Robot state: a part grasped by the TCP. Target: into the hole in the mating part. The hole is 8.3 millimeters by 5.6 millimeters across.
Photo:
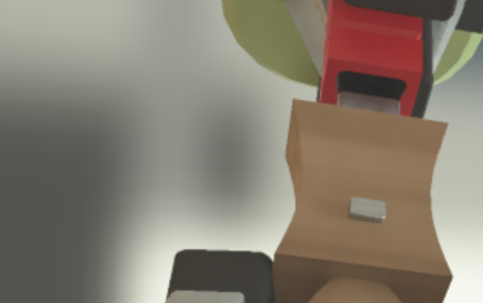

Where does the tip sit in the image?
(366, 109)
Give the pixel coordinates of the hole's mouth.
(369, 93)
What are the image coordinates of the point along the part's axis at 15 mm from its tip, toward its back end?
(362, 202)
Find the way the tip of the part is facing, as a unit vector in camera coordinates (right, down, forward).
[0.02, -0.80, 0.60]
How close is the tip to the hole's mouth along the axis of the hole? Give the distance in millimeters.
3 mm
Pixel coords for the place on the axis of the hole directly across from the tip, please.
(368, 109)
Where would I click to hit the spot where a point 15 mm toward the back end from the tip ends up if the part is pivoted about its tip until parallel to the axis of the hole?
(362, 202)
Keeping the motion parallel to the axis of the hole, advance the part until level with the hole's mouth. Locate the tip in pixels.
(367, 93)
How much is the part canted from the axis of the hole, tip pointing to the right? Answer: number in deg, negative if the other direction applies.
0
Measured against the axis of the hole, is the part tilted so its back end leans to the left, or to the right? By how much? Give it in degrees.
0 degrees
